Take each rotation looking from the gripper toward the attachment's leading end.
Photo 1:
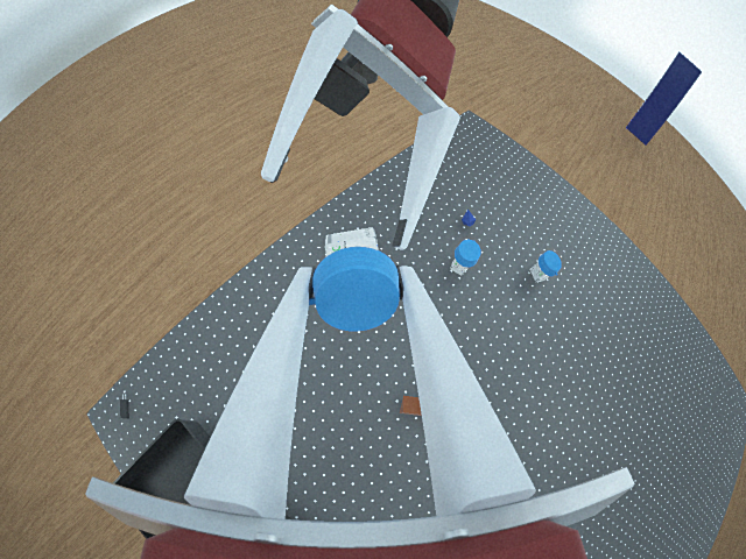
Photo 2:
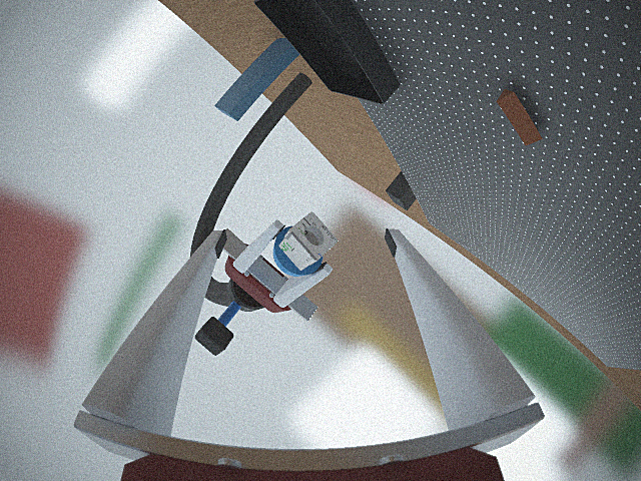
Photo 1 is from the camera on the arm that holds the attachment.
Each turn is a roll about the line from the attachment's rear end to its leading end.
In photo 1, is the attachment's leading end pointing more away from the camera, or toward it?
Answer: Away
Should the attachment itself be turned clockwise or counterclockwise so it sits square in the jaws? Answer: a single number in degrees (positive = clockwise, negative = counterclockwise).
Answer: 9
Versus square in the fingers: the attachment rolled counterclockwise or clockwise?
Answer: Counterclockwise
